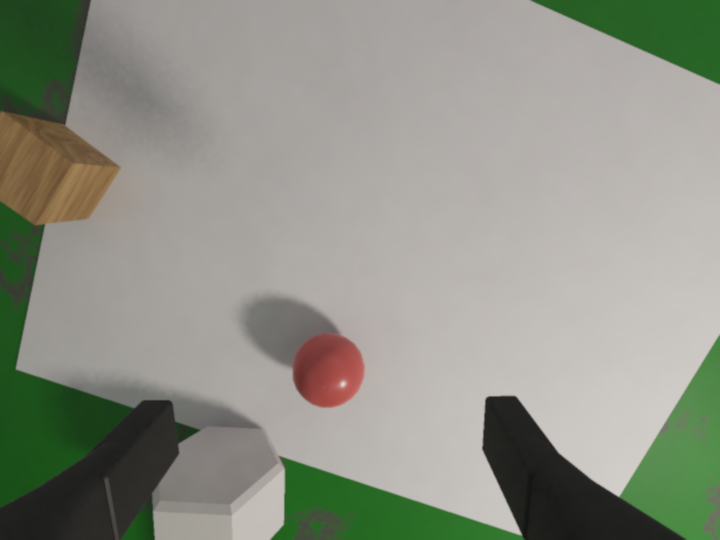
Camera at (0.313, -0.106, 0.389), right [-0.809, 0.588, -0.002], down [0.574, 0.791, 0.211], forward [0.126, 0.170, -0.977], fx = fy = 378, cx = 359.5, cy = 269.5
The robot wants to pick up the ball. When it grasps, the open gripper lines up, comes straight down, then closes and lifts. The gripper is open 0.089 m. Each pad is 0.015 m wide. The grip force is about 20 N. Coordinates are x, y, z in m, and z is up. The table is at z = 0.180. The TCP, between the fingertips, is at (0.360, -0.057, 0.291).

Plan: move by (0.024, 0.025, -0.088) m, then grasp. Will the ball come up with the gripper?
Yes.

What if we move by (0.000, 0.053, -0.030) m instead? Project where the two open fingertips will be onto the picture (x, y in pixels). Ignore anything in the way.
(304, 478) and (531, 475)

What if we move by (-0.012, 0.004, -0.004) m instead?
(224, 408) and (521, 405)
